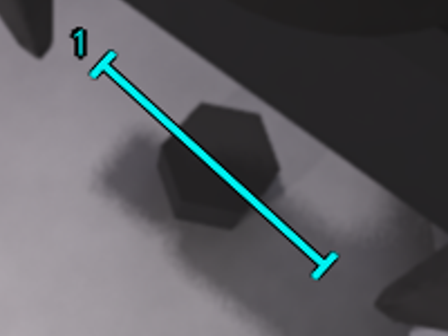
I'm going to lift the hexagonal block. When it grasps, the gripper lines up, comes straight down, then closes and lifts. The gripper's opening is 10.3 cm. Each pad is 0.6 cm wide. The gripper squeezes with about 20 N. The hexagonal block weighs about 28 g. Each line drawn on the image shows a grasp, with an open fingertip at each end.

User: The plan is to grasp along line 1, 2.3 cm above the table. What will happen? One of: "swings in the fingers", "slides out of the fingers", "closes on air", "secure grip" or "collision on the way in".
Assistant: secure grip
